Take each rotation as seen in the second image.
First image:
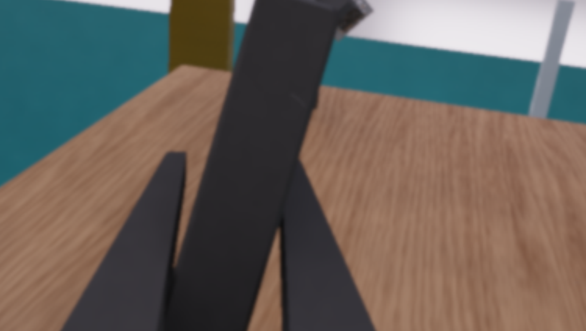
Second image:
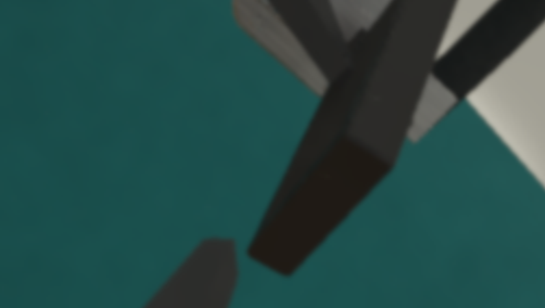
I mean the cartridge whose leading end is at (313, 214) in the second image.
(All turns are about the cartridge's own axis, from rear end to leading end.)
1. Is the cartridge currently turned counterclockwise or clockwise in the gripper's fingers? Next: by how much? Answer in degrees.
counterclockwise, 13°

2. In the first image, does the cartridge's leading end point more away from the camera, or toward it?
away
